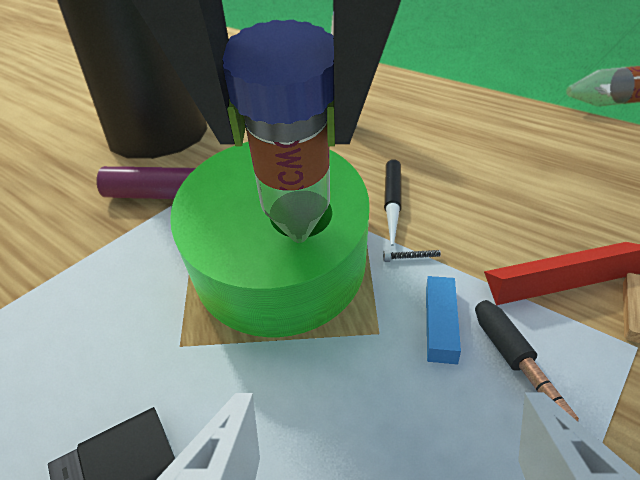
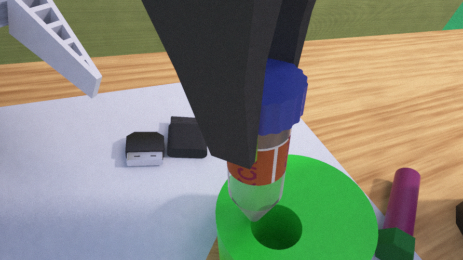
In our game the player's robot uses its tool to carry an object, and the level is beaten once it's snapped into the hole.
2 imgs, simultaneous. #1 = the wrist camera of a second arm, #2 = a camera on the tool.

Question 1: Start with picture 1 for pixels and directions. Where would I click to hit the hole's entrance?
(300, 213)
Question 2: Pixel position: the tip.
(299, 236)
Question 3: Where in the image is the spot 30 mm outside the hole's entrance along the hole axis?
(296, 163)
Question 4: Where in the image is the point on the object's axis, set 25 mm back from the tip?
(295, 196)
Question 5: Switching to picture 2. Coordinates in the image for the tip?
(254, 216)
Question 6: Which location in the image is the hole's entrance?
(276, 225)
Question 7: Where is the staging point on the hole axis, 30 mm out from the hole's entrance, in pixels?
(281, 190)
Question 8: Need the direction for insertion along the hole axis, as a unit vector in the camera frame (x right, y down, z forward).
[0.02, 0.75, 0.66]
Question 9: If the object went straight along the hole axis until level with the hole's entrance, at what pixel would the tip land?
(254, 216)
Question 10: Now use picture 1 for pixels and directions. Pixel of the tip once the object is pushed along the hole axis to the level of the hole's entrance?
(299, 236)
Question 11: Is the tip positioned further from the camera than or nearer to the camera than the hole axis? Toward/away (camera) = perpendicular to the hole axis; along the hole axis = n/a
Nearer
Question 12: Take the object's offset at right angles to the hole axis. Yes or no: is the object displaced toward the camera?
Yes
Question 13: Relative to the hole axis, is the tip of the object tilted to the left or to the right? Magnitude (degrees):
0.0 degrees
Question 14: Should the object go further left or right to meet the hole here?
right
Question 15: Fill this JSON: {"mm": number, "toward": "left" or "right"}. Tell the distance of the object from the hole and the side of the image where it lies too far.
{"mm": 1.7, "toward": "left"}
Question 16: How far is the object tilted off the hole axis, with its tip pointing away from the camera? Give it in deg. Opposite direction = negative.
0.0
